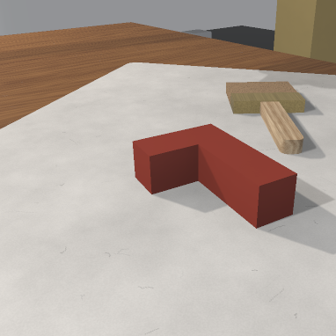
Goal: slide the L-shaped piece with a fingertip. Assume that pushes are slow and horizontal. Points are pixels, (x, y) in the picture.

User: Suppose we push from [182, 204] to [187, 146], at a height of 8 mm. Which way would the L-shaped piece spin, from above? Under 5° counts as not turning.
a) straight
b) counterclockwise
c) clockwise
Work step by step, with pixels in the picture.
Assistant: In the picture, it goes mostly up.
The center of mass is at [211, 166]. Projected to the push's height, it's at [211, 174].
The push's line passes left of the center of mass.
Pushing up, left of the center of mass, turns it clockwise.
Answer: c
